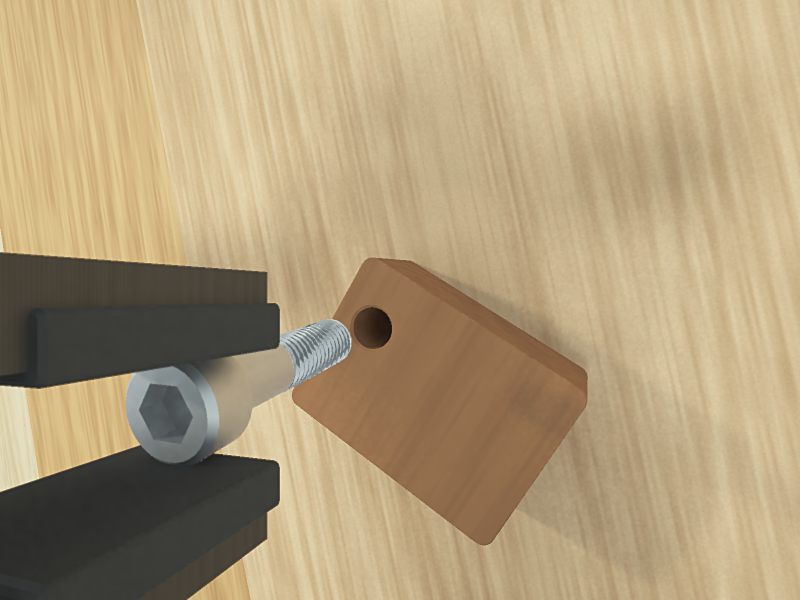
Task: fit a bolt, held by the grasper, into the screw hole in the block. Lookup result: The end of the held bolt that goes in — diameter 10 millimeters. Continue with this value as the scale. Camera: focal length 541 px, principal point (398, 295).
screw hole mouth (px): (371, 328)
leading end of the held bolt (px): (331, 340)
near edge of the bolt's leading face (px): (351, 335)
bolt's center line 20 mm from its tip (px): (282, 362)
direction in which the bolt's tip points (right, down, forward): [0.33, -0.12, 0.93]
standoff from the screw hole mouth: 28 mm
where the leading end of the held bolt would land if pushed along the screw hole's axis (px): (379, 328)
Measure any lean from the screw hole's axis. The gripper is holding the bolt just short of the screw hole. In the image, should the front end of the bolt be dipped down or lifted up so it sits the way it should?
down
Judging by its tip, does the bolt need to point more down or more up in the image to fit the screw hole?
down
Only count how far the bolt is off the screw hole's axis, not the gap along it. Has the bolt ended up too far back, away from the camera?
No
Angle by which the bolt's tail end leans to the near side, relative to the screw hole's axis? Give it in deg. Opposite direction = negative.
-1
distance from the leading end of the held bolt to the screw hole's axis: 2 mm
